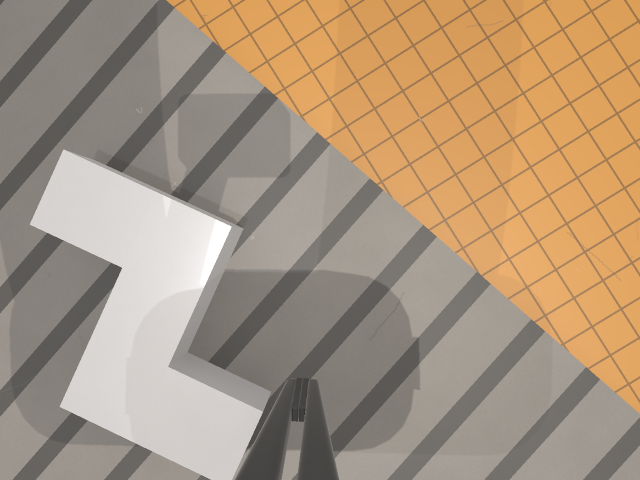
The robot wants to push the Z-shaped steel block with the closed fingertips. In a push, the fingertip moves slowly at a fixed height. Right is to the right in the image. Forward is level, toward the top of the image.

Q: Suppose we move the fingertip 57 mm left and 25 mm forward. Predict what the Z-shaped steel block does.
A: It slides along with almost no turn.

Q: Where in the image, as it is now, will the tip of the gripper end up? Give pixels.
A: (135, 307)

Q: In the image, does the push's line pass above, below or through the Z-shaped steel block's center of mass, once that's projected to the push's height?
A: Through it
